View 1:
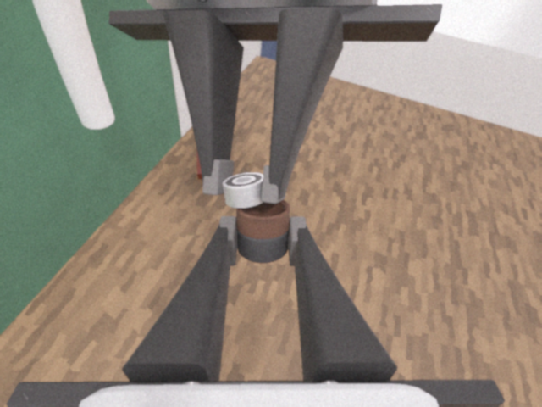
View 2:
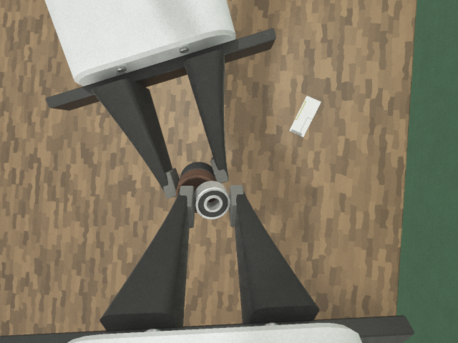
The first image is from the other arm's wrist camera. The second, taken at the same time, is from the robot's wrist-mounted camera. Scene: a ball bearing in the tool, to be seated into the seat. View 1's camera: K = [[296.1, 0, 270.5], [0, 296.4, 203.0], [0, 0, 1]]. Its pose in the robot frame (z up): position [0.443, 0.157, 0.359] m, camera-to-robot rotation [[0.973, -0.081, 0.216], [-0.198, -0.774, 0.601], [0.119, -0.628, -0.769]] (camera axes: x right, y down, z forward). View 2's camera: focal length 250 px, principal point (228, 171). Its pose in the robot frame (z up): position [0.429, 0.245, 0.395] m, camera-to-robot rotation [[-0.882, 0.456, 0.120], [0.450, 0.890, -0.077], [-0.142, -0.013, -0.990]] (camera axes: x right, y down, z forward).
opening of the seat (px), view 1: (263, 205)
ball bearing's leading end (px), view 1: (246, 198)
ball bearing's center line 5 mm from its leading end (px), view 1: (245, 188)
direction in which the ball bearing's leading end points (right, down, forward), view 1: [0.12, 0.91, 0.40]
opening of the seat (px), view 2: (197, 195)
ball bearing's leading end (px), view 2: (210, 196)
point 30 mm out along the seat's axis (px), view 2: (194, 224)
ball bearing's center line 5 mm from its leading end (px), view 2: (212, 200)
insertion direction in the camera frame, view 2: [-0.07, -0.37, 0.92]
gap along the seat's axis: 2 mm
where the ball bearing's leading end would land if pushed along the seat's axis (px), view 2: (210, 194)
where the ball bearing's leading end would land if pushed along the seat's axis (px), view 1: (247, 203)

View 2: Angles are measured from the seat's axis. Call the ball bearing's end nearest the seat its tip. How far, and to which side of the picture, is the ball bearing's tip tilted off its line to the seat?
8.5° to the left

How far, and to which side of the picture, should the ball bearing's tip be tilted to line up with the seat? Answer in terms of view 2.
8.5° to the right

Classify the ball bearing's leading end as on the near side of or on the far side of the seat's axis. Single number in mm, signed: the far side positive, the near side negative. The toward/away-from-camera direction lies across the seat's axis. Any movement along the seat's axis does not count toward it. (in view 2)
-1

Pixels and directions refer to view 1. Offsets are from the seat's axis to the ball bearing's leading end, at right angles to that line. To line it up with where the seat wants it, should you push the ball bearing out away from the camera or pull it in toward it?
Pull in

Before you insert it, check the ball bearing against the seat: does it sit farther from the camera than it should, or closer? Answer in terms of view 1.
Farther
